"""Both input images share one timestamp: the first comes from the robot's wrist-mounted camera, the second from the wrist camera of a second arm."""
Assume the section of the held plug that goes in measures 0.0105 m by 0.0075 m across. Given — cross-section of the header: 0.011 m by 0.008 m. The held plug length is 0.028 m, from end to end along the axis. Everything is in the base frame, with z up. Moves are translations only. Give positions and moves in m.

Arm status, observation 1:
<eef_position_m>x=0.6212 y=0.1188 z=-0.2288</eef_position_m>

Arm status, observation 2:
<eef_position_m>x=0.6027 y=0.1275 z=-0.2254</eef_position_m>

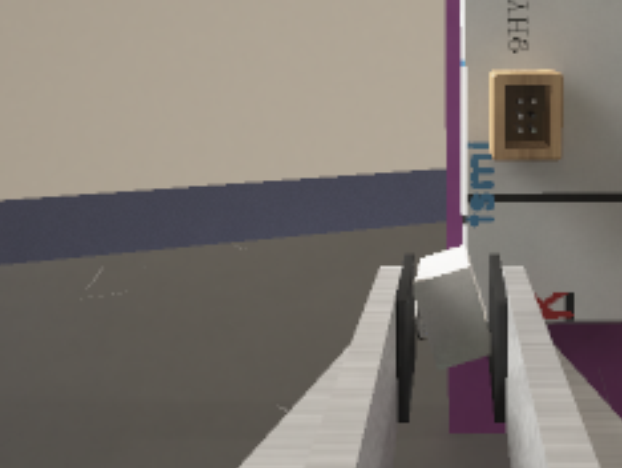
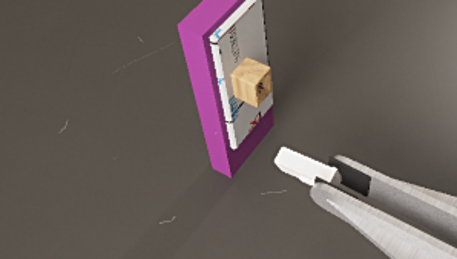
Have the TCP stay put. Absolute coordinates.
x=0.6027 y=0.1275 z=-0.2254
